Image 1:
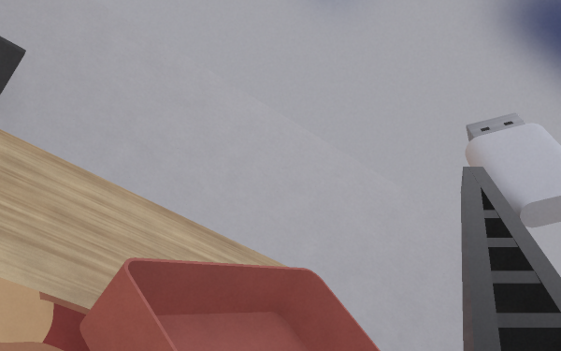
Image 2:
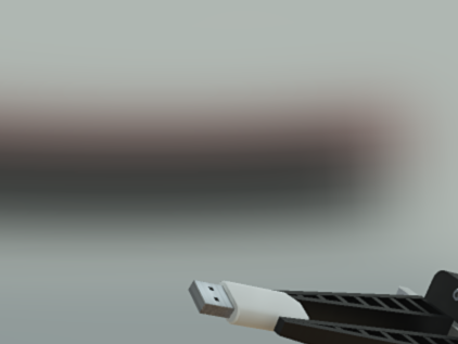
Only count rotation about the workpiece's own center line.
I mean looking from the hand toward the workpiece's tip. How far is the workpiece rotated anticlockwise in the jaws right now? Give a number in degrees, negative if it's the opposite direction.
15
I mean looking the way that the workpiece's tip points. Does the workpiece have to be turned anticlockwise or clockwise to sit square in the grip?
Clockwise
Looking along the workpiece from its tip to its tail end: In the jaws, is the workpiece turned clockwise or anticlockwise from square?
Clockwise
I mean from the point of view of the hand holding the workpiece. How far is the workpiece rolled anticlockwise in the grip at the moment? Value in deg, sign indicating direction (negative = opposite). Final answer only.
15
